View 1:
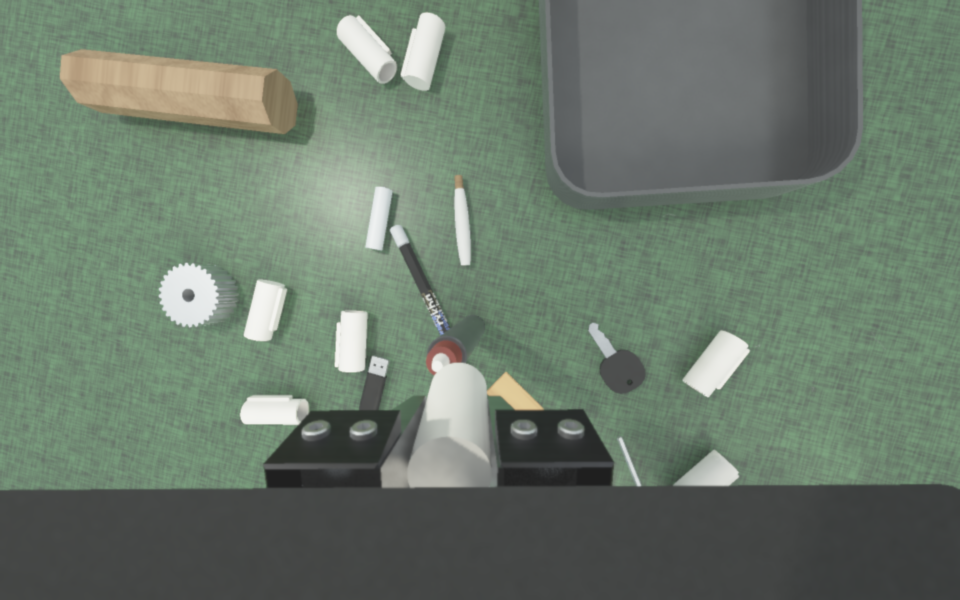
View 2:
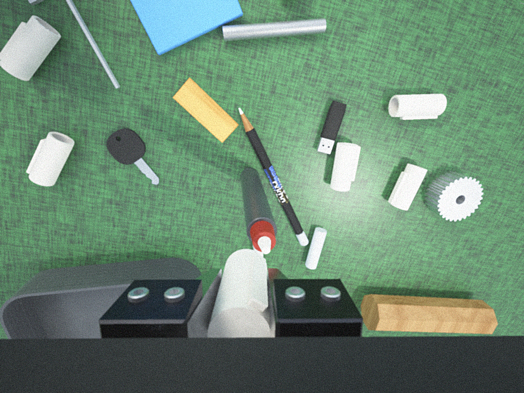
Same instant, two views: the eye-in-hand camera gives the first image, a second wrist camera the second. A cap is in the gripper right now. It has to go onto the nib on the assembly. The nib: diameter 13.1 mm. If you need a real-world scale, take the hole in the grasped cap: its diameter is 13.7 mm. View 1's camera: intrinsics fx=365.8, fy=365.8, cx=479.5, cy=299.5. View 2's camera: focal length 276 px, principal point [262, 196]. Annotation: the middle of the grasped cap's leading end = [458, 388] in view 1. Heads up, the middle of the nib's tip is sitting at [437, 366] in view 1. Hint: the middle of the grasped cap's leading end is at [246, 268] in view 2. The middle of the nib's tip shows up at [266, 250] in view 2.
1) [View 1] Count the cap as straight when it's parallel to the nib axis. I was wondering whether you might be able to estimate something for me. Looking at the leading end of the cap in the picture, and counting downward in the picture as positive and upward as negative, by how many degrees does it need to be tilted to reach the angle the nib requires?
+9°
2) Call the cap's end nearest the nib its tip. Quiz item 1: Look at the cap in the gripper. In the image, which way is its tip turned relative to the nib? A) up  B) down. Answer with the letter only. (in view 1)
A
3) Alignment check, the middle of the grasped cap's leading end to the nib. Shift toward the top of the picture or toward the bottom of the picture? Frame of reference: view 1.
Up
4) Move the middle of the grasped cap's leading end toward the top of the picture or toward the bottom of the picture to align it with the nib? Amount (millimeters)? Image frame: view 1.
Up, 2.8 mm
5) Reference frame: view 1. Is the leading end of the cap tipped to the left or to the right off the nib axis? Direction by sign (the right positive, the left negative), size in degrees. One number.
-5
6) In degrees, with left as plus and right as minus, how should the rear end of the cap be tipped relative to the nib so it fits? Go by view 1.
+5°
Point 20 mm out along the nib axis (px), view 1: [423, 380]
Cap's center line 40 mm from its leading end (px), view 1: [449, 474]
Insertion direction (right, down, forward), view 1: [0.09, -0.04, 1.00]
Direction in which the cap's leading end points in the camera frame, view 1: [-0.01, -0.20, 0.98]
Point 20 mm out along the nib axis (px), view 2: [271, 276]
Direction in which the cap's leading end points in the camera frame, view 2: [-0.01, -0.20, 0.98]
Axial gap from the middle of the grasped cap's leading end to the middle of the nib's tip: 17.6 mm
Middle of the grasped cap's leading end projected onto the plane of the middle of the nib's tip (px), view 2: [244, 246]
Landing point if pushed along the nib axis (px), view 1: [465, 374]
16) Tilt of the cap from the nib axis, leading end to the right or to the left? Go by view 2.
Right
